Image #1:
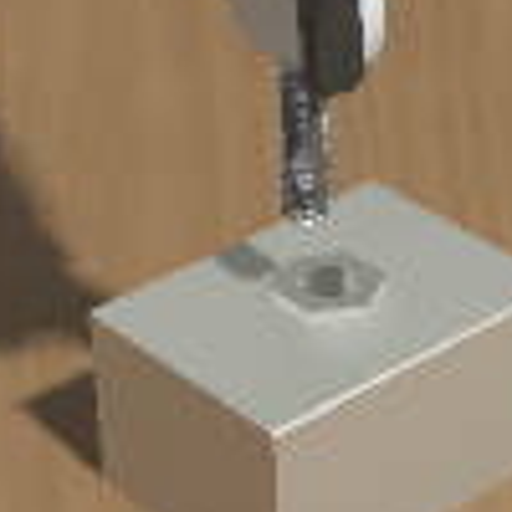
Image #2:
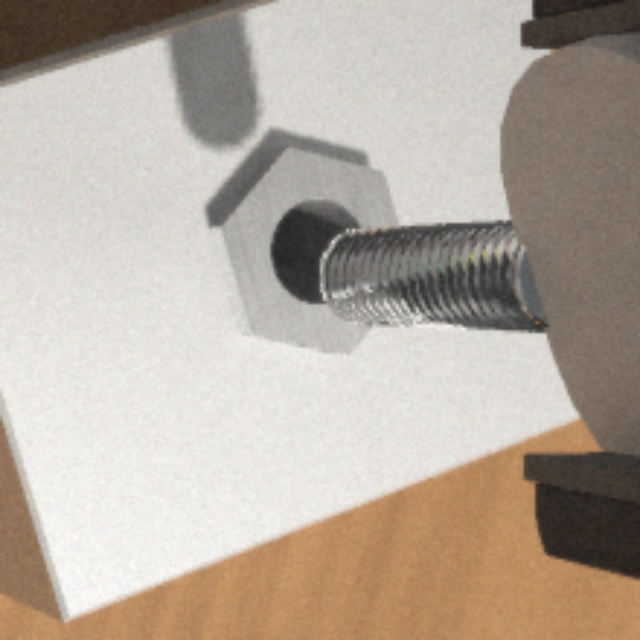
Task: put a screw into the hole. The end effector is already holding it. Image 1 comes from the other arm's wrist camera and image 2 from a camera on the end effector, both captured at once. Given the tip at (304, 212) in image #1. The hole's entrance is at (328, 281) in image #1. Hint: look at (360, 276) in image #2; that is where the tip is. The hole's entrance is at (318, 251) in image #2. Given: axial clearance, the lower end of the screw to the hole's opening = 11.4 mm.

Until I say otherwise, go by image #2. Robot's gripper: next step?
Move the screw 1.5 mm up in the image and 3.5 mm away from the camera. Then guide it straight in.
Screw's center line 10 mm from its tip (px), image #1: (303, 135)
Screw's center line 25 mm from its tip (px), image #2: (634, 275)
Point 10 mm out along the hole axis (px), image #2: (400, 252)
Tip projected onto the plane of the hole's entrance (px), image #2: (269, 273)
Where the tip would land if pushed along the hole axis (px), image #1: (306, 294)

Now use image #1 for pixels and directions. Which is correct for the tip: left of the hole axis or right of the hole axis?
Left

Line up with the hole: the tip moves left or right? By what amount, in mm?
Right, 2.7 mm
